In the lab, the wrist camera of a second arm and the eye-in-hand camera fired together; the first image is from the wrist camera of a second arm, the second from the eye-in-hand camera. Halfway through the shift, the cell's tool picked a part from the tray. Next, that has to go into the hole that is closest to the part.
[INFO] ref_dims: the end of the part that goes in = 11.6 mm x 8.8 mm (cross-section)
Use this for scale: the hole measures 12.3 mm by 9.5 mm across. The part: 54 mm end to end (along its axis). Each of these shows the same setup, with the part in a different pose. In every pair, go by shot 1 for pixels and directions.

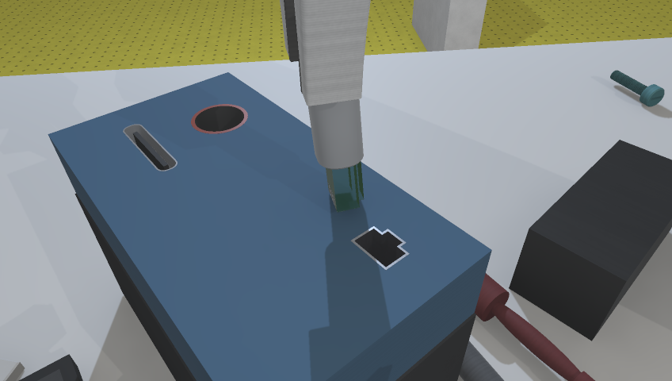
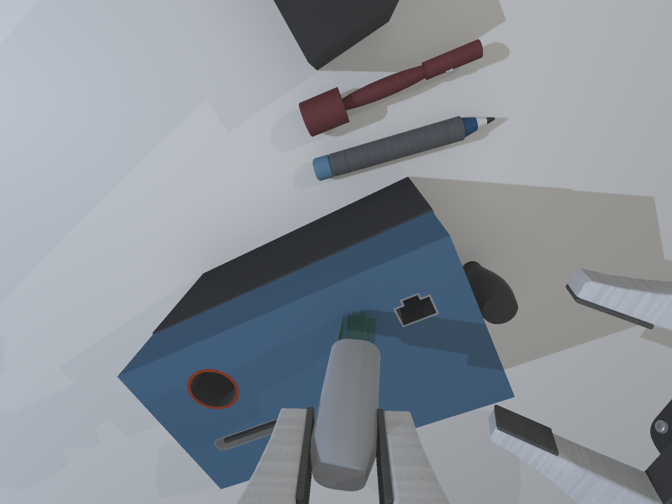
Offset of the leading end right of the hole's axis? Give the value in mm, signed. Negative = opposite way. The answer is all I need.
-10.3
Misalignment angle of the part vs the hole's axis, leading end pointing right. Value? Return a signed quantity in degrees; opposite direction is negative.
4.9
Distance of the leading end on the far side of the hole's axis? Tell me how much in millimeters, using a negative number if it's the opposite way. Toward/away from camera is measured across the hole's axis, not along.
17.4

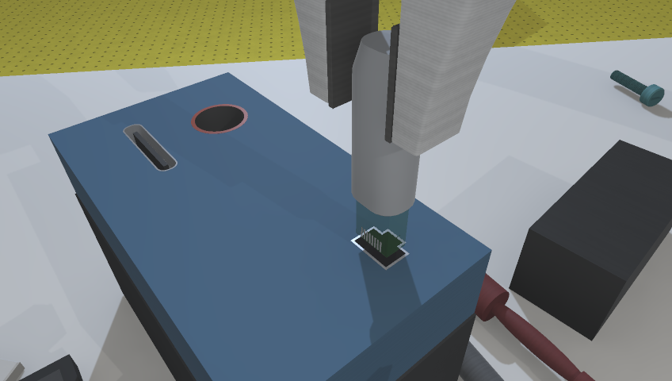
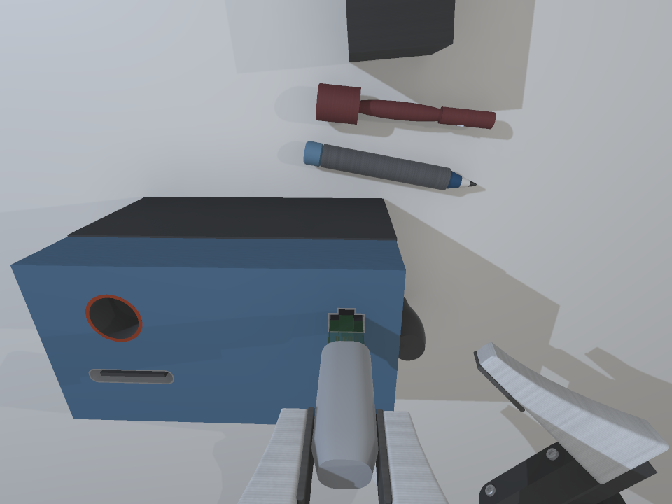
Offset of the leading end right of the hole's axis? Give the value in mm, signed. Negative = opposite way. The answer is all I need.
0.0
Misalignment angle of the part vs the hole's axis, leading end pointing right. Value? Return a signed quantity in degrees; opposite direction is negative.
0.0
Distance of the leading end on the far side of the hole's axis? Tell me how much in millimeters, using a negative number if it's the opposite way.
0.0

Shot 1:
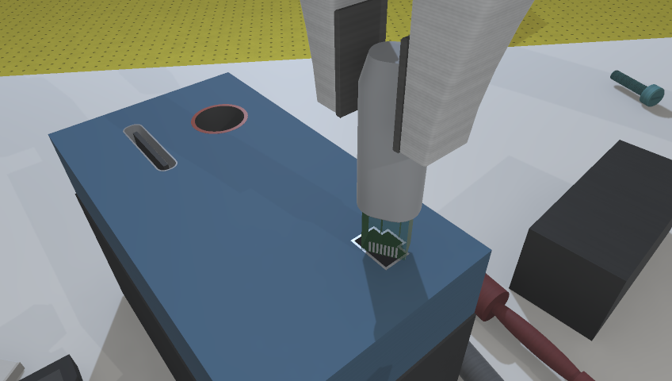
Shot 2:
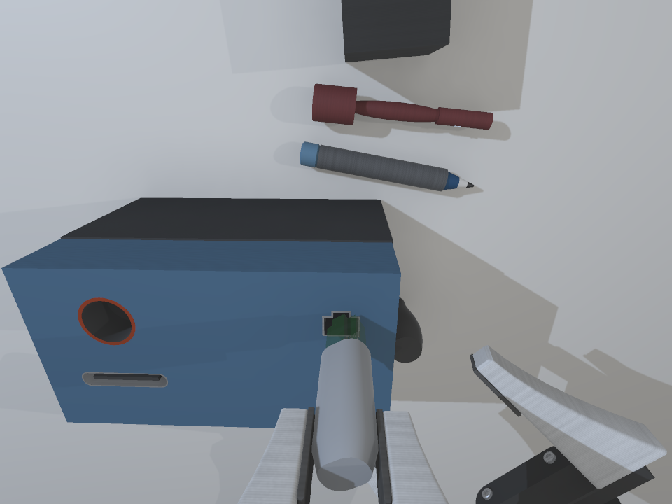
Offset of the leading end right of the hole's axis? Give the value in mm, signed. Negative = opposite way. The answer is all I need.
1.7
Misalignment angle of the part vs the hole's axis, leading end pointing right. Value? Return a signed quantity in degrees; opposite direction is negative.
0.0
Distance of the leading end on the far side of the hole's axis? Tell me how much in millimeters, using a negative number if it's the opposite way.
-0.9

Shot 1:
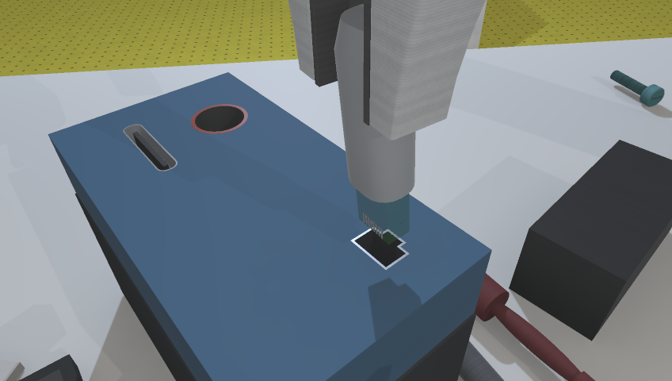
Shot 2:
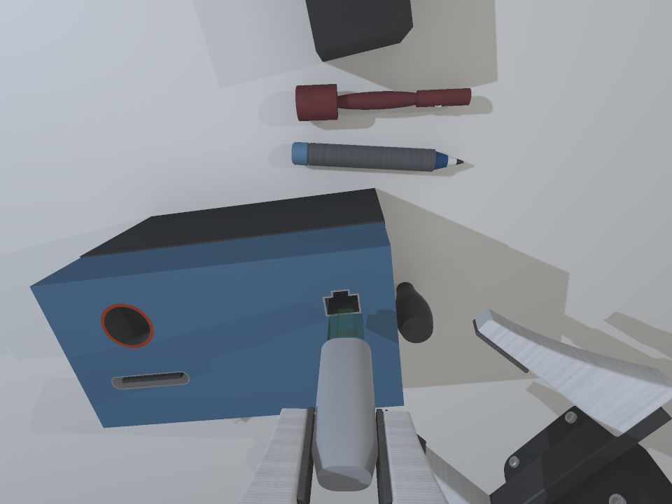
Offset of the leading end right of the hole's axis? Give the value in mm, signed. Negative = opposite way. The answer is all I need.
0.6
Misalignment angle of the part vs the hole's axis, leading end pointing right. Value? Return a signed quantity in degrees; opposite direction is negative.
4.4
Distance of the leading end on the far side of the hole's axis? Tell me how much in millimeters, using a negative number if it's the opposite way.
-1.7

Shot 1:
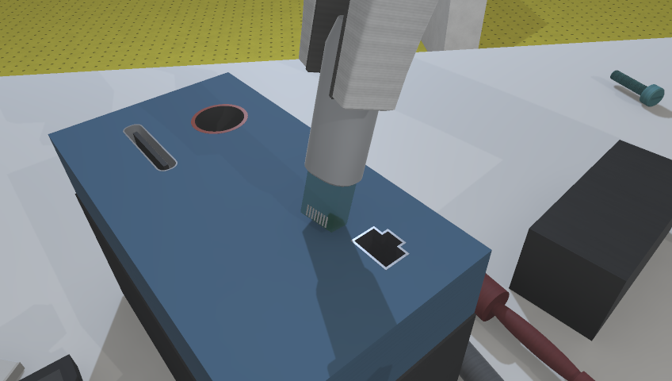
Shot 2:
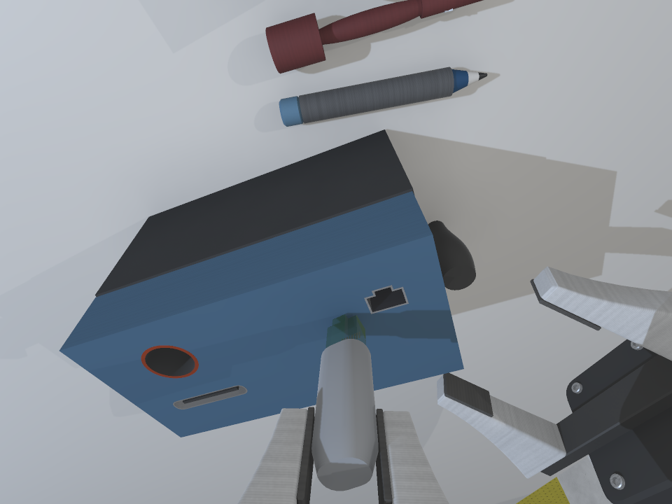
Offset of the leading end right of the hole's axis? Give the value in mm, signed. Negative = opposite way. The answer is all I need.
-15.3
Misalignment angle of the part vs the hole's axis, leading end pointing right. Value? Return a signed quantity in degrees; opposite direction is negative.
-11.3
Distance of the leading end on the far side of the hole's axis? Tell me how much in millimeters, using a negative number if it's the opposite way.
8.8
